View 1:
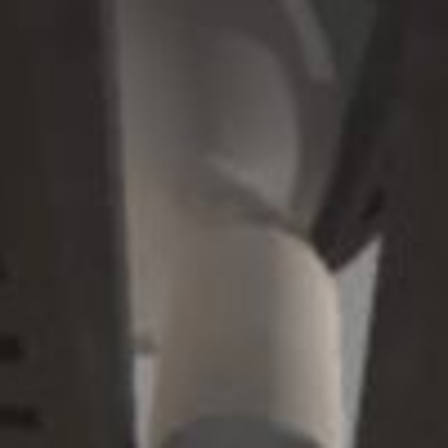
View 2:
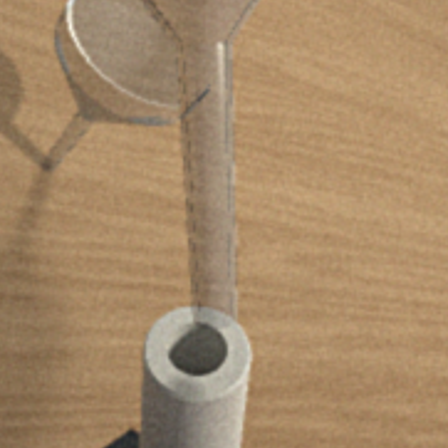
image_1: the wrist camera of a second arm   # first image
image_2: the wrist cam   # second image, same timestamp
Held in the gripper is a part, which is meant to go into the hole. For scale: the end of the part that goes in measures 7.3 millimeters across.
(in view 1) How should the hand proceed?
Tilt the part's tail end 14° right and 16° towards the camera, pivoting on its leading end. Shift the part 2.7 mm left and 1.0 mm away from the camera. Then push it straight in.
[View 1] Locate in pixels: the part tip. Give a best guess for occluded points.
(282, 255)
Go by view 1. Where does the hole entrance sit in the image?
(250, 313)
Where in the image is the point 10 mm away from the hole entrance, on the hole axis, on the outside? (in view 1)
(252, 254)
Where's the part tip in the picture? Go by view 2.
(215, 317)
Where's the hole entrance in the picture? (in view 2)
(197, 347)
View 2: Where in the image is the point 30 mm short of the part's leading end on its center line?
(205, 87)
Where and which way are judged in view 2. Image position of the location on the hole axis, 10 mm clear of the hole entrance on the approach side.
(201, 292)
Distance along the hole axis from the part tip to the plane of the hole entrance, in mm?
8.0 mm
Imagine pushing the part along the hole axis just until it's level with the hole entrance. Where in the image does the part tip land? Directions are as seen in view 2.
(211, 362)
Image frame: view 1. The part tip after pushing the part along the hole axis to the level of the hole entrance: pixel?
(281, 302)
